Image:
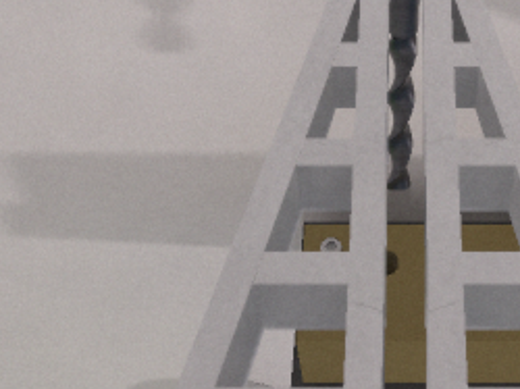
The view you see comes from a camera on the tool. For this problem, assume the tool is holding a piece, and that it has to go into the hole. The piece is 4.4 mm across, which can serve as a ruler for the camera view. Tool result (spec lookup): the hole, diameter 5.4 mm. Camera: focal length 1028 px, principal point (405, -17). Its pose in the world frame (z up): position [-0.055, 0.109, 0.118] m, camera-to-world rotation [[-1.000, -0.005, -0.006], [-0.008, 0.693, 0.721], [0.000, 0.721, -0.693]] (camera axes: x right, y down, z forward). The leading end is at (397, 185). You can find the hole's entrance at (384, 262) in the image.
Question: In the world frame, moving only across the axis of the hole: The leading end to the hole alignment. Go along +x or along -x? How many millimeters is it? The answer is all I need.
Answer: +x, 2.6 mm
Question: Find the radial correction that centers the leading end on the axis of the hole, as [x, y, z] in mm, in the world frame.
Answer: [2.6, 0.0, -4.3]
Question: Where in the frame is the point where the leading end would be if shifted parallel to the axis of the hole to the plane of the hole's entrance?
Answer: (398, 282)
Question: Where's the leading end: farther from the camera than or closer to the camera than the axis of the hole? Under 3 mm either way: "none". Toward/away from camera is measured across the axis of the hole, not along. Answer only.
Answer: Closer
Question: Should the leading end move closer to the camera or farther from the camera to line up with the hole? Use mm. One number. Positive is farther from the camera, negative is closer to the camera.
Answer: 4.3
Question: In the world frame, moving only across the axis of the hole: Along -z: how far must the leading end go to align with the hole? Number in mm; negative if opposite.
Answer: 4.3
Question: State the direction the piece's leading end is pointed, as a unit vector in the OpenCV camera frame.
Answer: [-0.03, 0.74, 0.68]
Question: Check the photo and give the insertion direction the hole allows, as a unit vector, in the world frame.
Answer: [-0.01, 1.00, 0.00]
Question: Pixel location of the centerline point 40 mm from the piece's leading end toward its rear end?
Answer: (403, 13)
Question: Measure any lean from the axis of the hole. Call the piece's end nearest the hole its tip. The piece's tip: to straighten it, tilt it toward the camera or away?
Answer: Away, by 4°.
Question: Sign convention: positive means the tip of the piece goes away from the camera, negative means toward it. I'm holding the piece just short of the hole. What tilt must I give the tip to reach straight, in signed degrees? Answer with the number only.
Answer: 4
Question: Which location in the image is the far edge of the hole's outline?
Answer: (384, 249)
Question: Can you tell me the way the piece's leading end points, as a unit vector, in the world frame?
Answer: [0.02, 1.00, 0.06]
